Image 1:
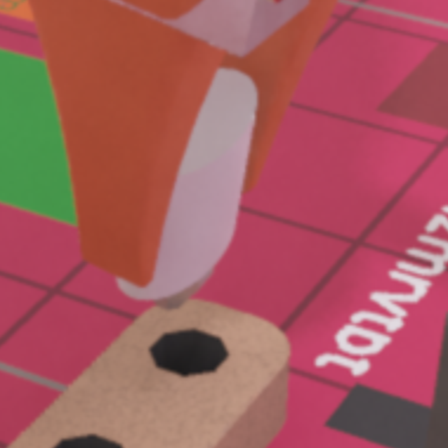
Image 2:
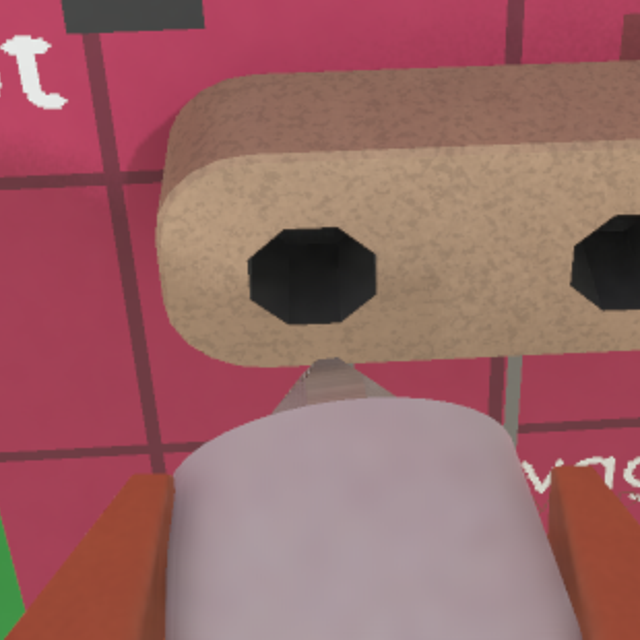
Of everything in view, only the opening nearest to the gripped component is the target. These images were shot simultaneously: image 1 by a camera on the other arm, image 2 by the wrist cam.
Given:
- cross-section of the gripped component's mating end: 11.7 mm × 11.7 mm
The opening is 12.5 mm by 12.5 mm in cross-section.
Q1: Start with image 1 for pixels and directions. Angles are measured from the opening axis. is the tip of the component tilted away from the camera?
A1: yes
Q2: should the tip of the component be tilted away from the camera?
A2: no
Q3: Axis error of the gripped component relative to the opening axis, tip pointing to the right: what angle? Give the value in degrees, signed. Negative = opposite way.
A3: -6
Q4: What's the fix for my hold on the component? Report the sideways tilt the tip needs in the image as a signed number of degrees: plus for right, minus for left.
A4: 6°
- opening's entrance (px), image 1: (188, 352)
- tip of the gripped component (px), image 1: (168, 299)
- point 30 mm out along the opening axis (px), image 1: (190, 195)
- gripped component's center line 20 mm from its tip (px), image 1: (182, 205)
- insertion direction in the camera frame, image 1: [0.02, 0.77, 0.63]
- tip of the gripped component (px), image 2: (328, 379)
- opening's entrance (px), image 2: (312, 277)
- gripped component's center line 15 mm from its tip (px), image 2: (347, 496)
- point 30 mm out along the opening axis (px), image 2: (317, 548)
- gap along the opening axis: 10.2 mm
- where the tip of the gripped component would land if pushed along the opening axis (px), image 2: (326, 301)
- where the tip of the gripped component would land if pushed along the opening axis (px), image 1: (168, 350)
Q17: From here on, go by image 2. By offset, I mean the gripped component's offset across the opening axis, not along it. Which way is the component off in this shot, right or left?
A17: It's off to the right.
